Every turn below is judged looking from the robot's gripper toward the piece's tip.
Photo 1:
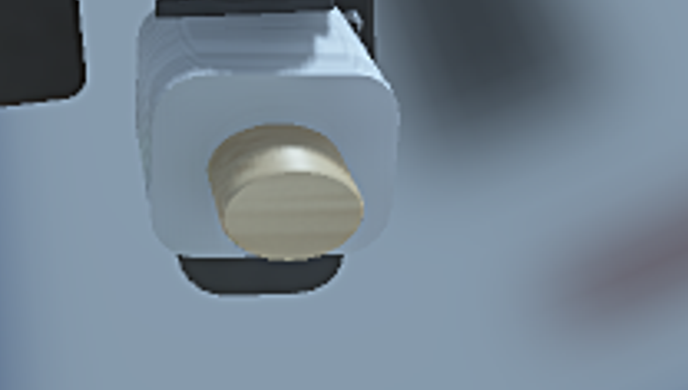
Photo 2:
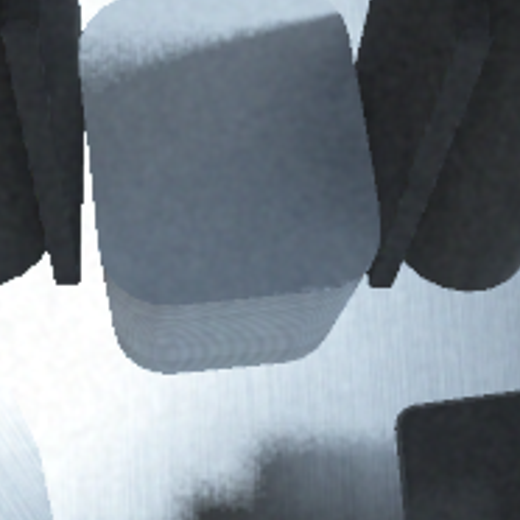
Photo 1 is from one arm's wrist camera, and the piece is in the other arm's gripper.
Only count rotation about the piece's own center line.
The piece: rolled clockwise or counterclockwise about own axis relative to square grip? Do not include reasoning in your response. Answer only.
Counterclockwise
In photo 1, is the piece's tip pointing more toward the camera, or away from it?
Toward
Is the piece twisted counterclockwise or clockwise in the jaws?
Counterclockwise
